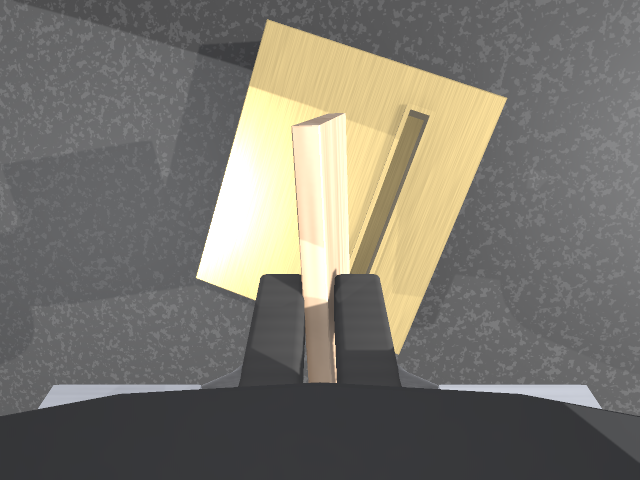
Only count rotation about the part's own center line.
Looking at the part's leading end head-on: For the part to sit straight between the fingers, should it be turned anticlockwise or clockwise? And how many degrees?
anticlockwise, 2.7 degrees

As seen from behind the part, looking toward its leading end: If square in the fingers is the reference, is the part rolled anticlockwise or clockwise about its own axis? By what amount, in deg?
anticlockwise, 2.7 degrees

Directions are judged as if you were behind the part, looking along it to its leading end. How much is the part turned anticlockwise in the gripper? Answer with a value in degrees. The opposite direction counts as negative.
2.7
